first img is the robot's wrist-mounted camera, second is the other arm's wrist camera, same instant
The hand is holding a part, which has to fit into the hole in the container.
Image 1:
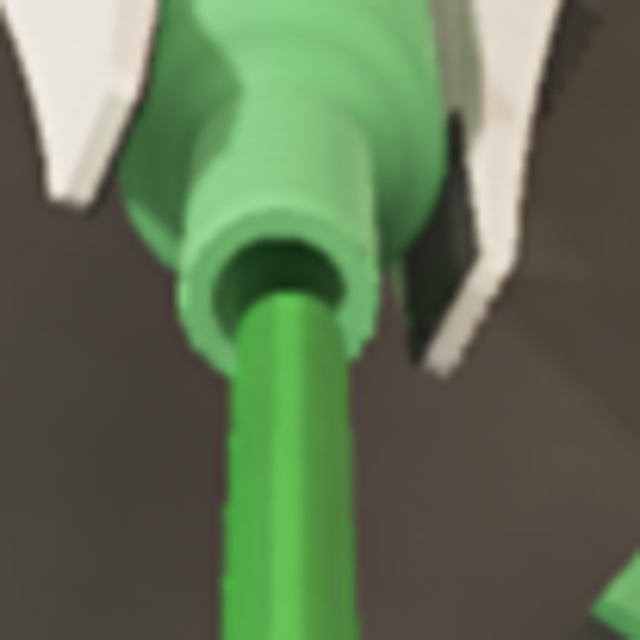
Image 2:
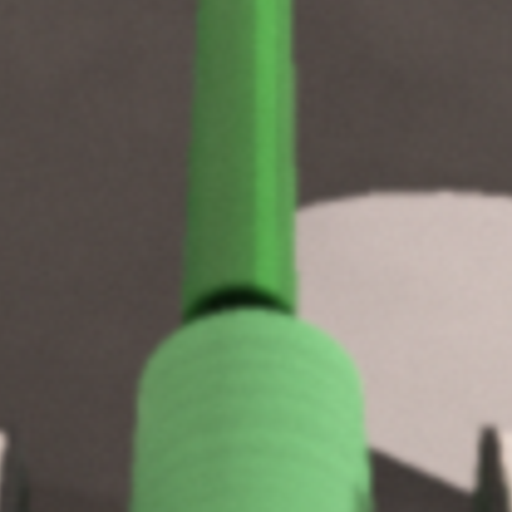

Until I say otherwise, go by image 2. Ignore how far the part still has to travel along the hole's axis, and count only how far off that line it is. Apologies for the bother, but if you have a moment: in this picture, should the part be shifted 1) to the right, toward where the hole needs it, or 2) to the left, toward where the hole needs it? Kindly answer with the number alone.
1

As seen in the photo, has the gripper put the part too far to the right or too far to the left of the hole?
It has put it too far to the left.

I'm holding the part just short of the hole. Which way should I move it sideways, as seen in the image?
Right.
